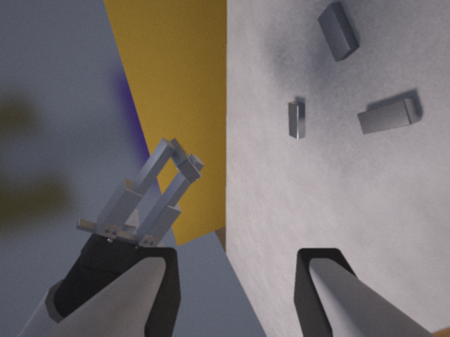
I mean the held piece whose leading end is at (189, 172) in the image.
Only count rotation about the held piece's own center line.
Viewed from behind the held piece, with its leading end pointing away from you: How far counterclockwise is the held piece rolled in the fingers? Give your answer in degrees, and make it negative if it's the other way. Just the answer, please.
+21
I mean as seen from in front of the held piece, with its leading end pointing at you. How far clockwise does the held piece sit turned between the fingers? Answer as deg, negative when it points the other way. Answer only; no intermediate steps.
+21
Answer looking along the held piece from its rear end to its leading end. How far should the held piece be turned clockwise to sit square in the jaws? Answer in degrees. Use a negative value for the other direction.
+21
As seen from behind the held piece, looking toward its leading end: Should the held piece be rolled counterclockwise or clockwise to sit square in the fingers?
Clockwise
